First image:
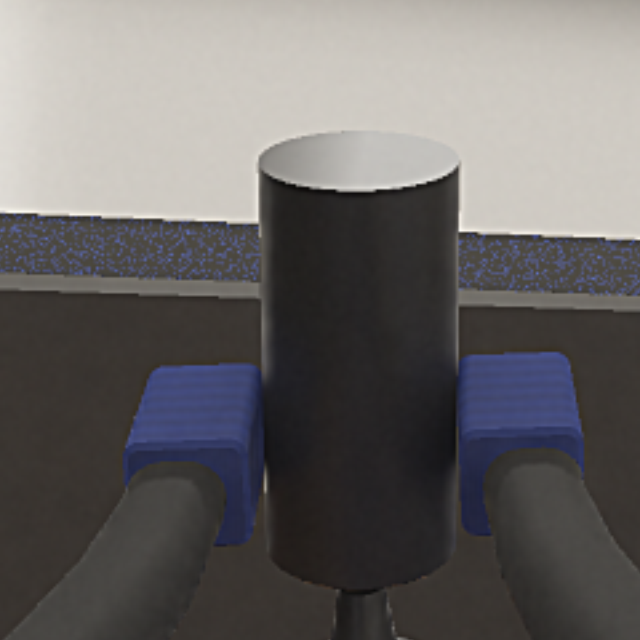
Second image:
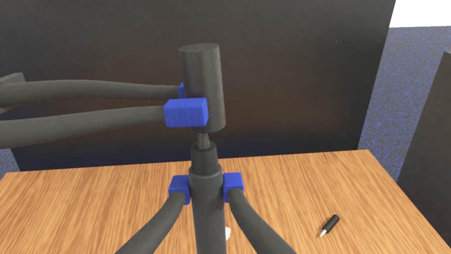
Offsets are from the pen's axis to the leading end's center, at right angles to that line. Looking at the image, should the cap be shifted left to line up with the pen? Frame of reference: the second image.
Yes
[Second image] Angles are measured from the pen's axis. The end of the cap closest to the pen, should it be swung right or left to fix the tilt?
It should be swung left.
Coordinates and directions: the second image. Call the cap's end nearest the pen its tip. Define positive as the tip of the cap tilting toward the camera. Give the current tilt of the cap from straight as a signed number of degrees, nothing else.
-1.8
